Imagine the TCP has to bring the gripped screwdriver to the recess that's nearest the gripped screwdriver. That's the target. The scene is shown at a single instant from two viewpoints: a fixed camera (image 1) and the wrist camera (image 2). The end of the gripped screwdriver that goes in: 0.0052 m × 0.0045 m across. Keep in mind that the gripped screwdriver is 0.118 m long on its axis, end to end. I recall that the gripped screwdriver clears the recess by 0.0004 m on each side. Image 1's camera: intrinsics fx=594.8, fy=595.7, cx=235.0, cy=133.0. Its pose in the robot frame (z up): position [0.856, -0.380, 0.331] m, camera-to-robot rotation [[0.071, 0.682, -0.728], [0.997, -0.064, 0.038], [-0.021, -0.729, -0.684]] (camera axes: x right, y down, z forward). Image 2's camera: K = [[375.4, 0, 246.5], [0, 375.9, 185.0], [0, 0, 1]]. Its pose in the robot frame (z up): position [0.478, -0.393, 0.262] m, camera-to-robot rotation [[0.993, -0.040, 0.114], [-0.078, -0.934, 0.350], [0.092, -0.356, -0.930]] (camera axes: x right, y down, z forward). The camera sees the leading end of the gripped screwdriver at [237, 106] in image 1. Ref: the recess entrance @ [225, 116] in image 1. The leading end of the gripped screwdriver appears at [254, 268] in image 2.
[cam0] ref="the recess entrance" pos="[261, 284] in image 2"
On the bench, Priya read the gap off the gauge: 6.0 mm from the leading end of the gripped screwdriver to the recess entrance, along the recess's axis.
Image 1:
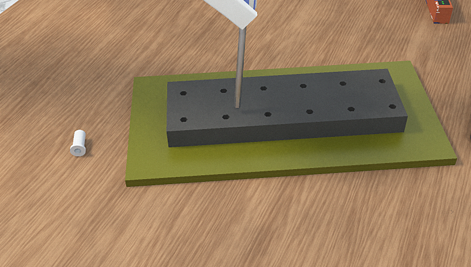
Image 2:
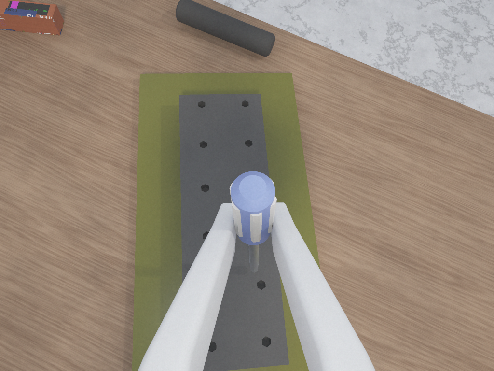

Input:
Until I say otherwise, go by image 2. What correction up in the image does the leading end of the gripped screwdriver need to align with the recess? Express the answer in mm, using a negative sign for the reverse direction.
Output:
-9

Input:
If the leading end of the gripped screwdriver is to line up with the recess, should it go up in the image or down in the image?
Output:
Down

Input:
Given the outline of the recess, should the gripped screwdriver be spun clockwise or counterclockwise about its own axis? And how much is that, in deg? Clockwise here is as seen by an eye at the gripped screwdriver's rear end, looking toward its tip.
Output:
Unclear from this view: probably between 4 deg clockwise and 24 deg counterclockwise. A closer look or another angle would help.

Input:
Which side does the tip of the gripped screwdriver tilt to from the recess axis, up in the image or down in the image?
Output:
Down

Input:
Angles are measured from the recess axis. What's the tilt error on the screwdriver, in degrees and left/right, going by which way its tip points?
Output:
6° right

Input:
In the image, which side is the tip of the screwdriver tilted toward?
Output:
Right

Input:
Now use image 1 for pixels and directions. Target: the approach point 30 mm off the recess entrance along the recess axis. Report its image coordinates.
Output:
[224, 86]

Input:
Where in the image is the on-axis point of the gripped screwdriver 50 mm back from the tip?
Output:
[241, 49]

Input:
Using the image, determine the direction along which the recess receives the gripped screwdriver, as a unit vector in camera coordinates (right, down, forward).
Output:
[0.02, 0.73, 0.68]

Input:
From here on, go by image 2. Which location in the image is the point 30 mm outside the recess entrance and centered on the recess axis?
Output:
[268, 278]

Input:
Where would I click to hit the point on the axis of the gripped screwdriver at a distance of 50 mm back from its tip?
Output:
[253, 245]

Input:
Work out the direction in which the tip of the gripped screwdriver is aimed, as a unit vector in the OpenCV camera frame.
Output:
[0.02, 0.43, 0.90]

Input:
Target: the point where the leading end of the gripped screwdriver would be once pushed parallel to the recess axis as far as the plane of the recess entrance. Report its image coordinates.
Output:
[253, 270]

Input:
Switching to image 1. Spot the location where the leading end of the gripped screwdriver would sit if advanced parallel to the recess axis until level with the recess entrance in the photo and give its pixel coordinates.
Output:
[237, 112]

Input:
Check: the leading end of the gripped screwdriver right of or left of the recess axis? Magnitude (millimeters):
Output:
Right, 9 mm

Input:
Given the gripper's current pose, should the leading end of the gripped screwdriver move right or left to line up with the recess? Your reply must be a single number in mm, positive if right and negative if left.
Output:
-9
